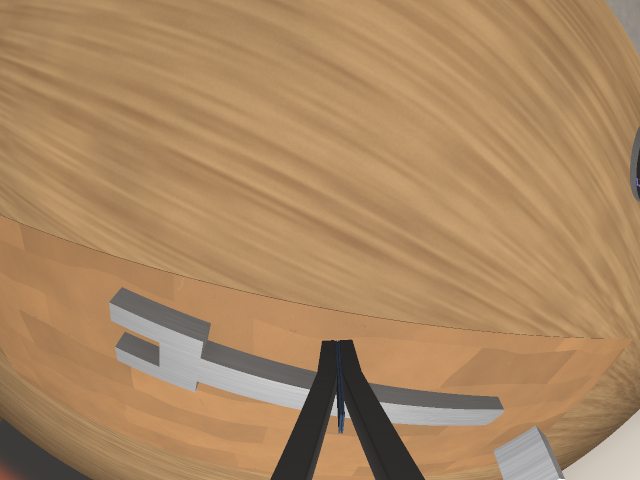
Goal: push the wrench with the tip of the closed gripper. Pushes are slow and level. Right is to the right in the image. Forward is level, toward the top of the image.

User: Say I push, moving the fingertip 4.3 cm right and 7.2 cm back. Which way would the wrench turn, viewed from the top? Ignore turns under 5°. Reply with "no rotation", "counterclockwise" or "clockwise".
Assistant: clockwise

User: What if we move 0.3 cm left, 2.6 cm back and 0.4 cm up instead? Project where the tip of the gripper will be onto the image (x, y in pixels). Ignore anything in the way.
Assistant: (329, 392)

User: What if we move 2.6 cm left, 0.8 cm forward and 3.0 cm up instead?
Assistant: (267, 398)
